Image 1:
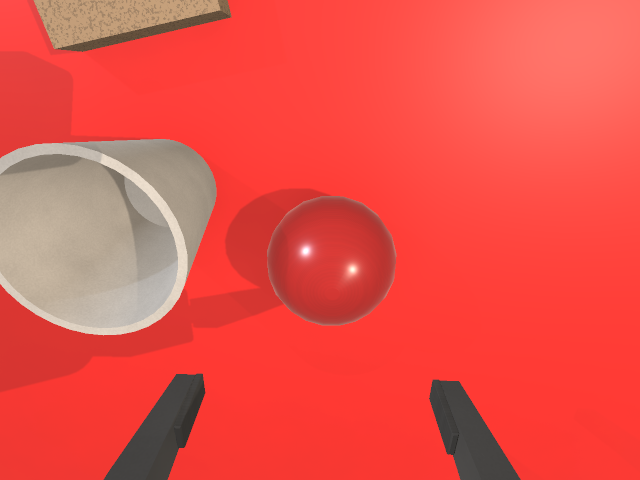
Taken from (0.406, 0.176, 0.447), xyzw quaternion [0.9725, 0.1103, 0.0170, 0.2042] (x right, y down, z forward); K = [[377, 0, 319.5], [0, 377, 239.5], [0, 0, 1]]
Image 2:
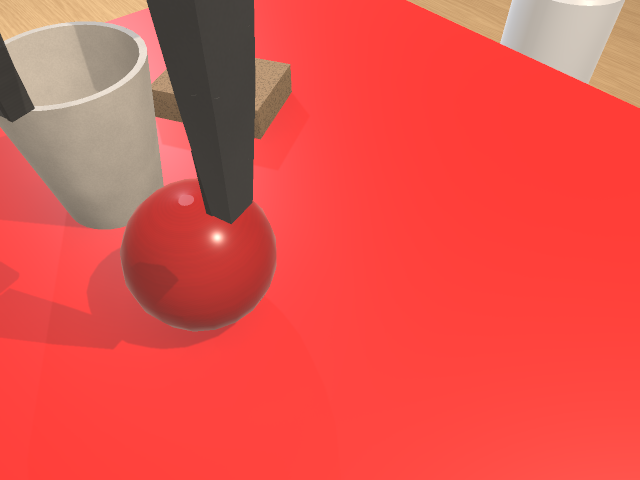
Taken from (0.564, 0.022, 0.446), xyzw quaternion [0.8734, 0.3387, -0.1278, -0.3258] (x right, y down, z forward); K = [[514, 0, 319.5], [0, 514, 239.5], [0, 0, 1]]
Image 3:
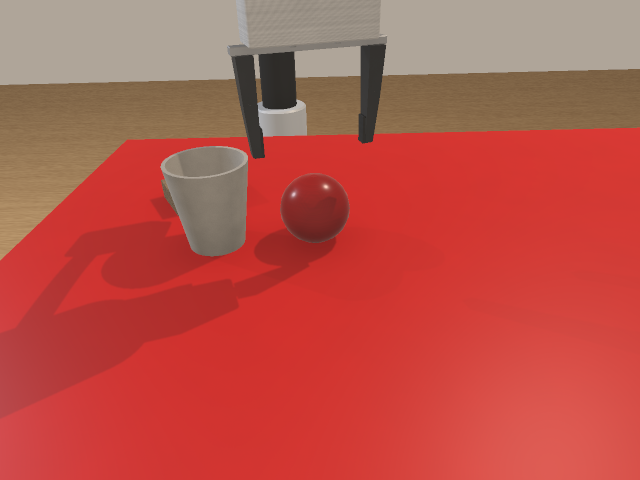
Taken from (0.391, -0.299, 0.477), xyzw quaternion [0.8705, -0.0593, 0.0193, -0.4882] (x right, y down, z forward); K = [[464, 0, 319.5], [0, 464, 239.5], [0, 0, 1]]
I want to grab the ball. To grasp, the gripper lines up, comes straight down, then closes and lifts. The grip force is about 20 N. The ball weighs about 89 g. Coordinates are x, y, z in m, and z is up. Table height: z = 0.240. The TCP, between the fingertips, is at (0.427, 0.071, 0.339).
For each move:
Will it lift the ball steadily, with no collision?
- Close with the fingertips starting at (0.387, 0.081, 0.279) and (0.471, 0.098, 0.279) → Yes
